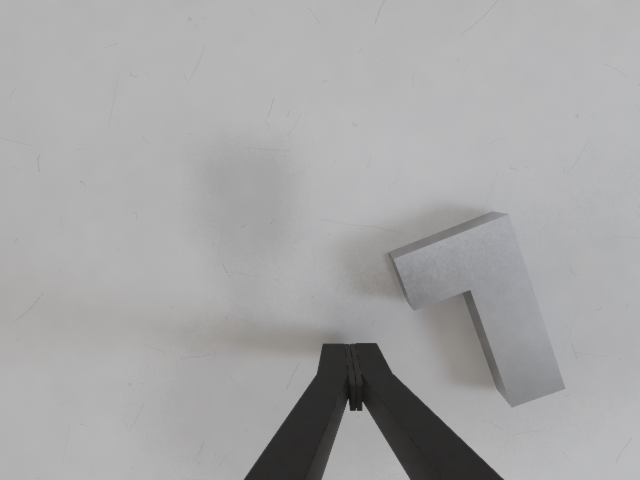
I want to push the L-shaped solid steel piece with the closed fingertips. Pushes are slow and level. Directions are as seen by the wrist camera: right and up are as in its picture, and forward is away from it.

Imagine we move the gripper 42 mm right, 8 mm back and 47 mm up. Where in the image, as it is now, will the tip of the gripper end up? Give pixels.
[459, 240]

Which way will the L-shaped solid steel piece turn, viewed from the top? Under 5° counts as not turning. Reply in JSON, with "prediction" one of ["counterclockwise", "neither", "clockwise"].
{"prediction": "clockwise"}

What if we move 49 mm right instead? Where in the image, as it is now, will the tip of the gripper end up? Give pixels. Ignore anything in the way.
[468, 354]

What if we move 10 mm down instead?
[349, 379]
